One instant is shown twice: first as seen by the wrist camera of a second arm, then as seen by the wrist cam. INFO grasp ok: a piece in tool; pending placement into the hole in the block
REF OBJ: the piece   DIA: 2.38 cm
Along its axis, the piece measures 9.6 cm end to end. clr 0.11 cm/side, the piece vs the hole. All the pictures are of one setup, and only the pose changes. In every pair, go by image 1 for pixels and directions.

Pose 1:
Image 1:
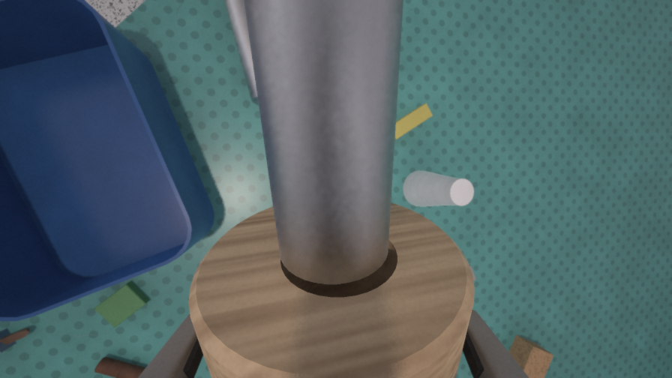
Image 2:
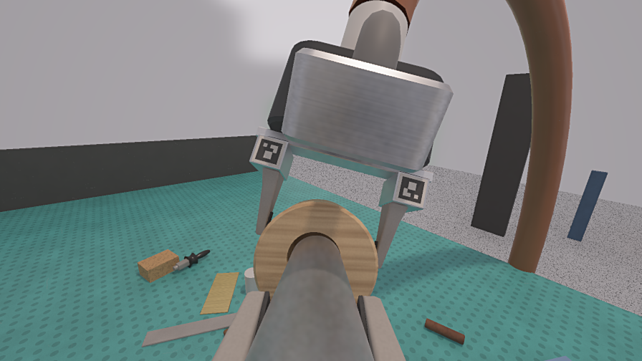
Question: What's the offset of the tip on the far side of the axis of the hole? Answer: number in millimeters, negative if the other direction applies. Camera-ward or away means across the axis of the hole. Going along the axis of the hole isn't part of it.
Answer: -0.1

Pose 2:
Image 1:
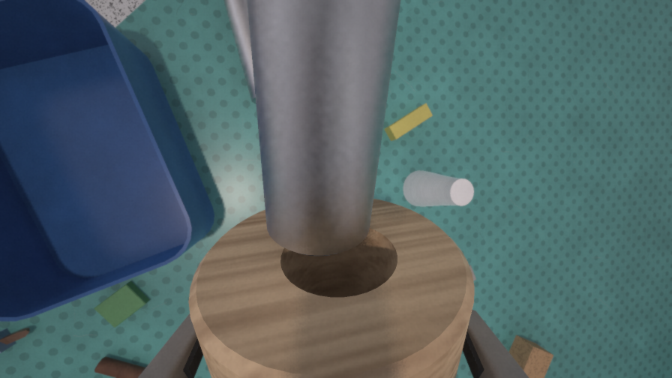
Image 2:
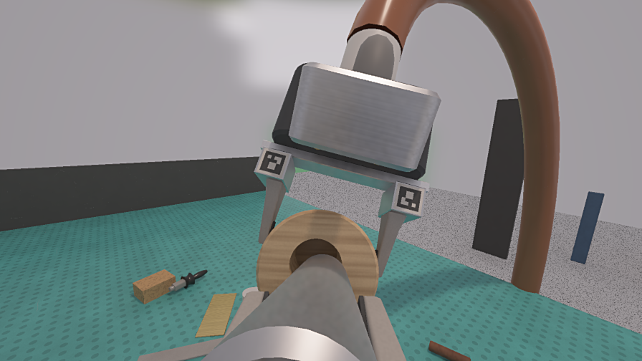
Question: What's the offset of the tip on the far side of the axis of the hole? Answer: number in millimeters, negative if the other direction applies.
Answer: +4.9

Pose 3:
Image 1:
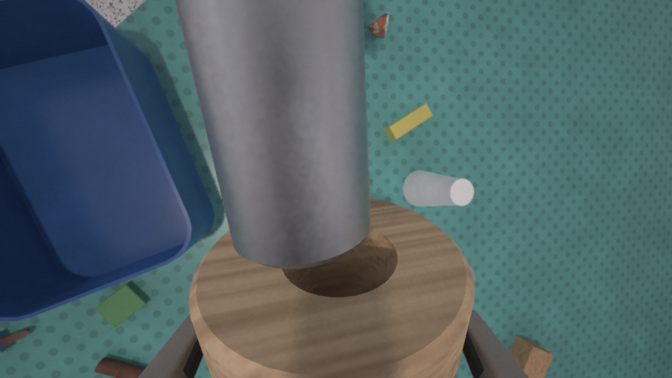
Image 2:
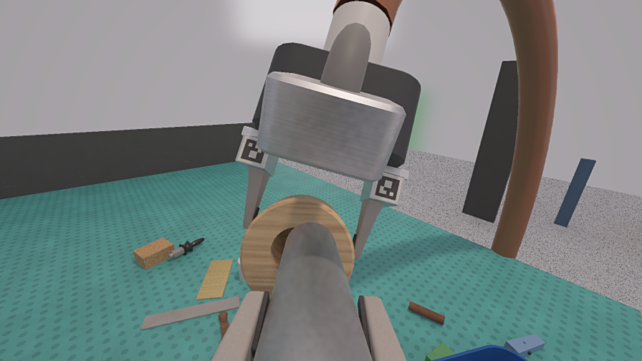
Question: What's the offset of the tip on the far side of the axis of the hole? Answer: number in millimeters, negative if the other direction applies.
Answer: -7.9

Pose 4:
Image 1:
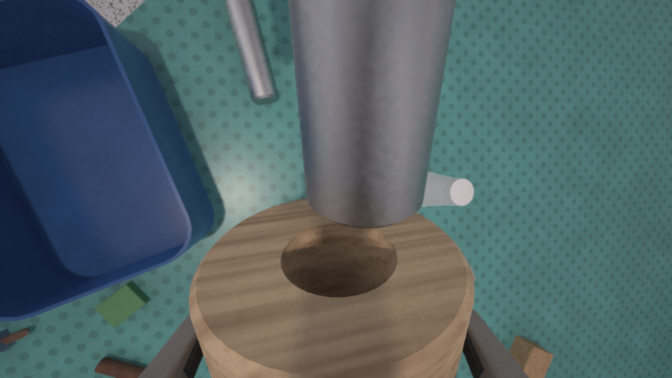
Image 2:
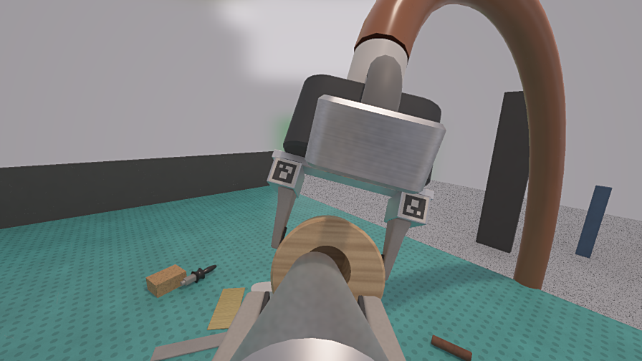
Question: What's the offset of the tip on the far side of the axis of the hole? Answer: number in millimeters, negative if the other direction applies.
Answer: +1.4

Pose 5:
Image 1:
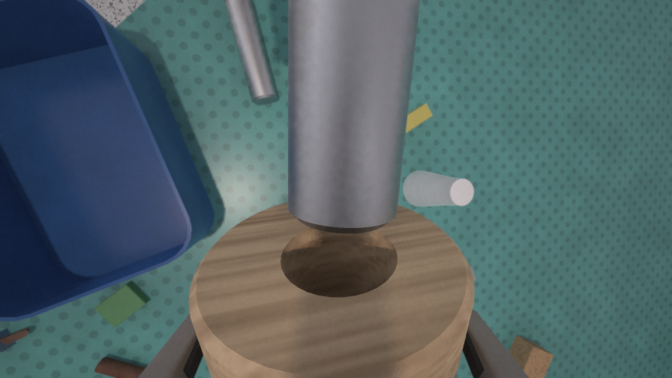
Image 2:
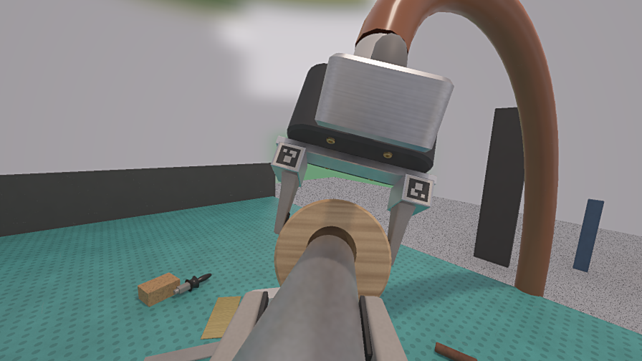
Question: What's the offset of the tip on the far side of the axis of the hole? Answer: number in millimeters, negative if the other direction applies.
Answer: +2.7
